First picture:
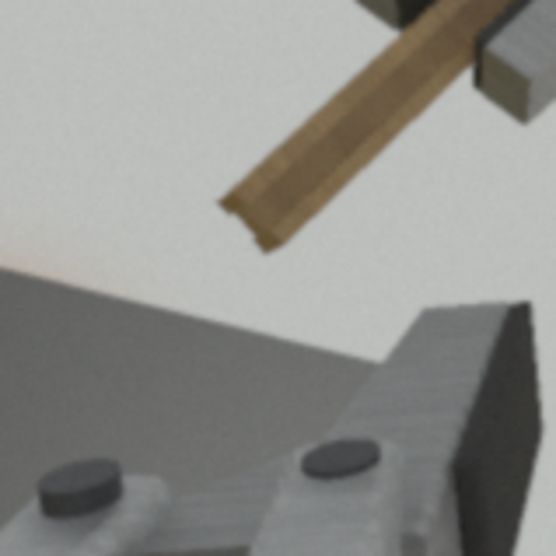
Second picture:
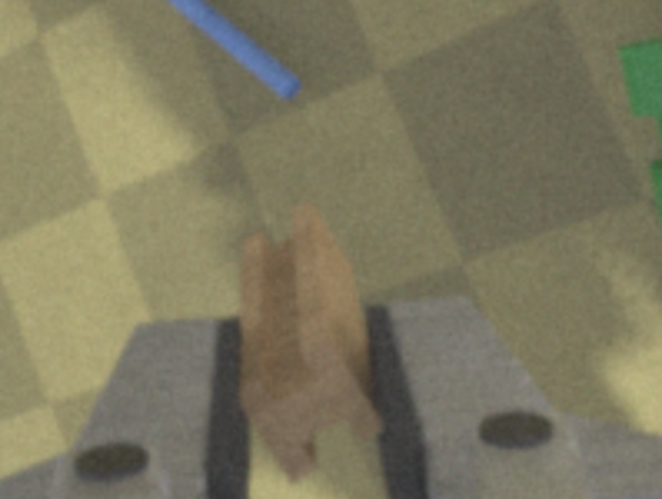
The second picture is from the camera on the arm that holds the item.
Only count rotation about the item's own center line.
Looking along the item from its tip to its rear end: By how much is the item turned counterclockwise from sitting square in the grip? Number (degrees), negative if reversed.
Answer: -27
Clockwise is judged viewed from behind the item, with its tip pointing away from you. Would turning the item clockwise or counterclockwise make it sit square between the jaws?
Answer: Clockwise
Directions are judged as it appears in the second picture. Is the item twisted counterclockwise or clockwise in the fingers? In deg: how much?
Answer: Counterclockwise, 27 deg
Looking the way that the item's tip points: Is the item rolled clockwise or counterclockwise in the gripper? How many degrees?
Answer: Counterclockwise, 27 deg
